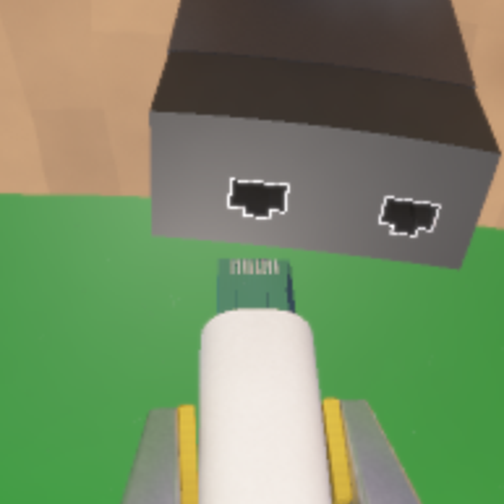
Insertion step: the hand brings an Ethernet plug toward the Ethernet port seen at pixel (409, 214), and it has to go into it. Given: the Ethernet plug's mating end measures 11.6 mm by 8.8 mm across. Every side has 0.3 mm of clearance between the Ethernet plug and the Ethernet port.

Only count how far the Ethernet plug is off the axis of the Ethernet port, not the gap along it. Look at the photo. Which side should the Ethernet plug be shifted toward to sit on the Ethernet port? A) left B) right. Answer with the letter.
B

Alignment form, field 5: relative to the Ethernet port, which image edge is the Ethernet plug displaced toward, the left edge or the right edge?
Left edge

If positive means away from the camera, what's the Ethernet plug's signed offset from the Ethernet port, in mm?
-21 mm

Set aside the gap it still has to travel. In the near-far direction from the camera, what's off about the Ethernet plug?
It's too near the camera.

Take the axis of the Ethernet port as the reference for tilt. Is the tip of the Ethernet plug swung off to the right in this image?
No.

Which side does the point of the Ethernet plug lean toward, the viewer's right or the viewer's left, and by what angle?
The viewer's left, 5.2°

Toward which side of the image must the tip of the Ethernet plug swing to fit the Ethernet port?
Right
